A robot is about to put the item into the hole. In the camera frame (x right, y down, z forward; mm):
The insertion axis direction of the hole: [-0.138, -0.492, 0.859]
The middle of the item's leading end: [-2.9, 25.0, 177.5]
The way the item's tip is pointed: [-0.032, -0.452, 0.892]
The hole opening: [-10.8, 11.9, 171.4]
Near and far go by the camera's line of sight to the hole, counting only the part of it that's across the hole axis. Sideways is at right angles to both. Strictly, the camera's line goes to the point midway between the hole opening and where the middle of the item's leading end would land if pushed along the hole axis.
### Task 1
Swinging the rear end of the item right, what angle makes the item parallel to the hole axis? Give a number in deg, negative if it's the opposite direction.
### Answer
6

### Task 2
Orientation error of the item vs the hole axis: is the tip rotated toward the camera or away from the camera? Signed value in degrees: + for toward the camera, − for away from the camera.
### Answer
-4

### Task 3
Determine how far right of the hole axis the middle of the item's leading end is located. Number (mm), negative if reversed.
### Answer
6

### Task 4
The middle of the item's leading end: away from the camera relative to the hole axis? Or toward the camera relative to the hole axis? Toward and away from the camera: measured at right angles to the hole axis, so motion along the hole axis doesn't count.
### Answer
Away
